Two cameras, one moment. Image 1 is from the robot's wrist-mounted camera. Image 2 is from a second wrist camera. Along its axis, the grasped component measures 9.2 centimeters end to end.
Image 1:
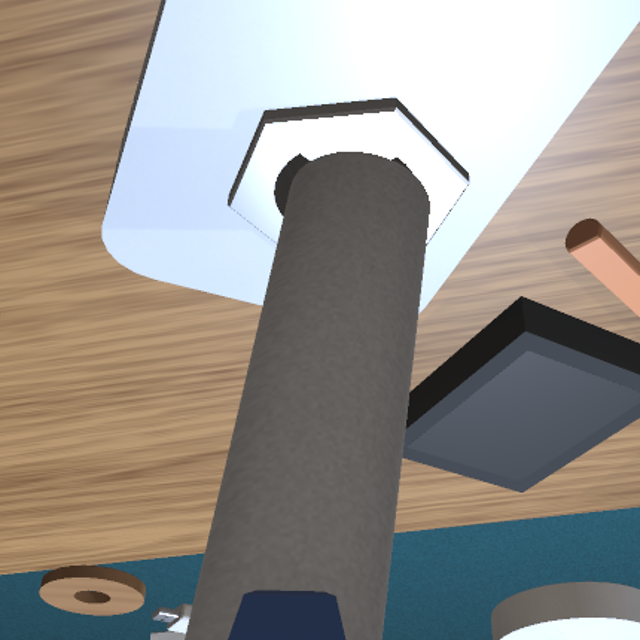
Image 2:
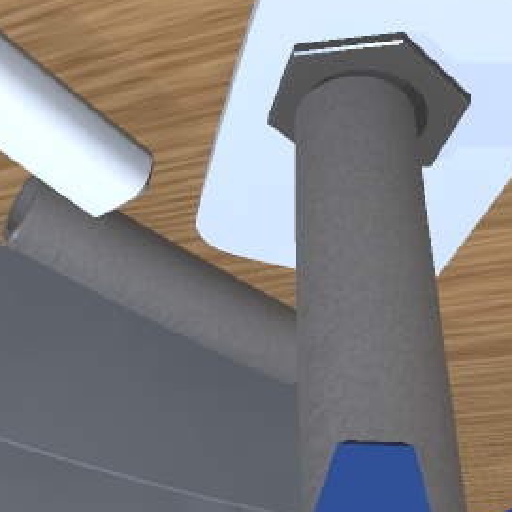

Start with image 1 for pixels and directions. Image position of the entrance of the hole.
[347, 196]

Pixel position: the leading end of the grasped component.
[359, 202]

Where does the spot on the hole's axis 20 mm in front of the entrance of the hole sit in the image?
[344, 302]

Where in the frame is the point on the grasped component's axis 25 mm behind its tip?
[336, 340]

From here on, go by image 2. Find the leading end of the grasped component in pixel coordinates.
[354, 120]

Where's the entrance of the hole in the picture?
[366, 114]

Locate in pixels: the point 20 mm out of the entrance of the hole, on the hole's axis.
[358, 206]

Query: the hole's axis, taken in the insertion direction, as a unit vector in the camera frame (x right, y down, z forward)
[-0.01, -0.79, 0.61]

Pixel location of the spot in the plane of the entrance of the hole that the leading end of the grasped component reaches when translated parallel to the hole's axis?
[355, 114]

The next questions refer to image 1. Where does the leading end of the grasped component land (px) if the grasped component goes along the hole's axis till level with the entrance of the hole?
[359, 196]

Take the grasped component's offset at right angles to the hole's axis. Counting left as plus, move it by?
2 mm

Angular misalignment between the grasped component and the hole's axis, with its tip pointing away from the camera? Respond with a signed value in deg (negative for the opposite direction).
-1
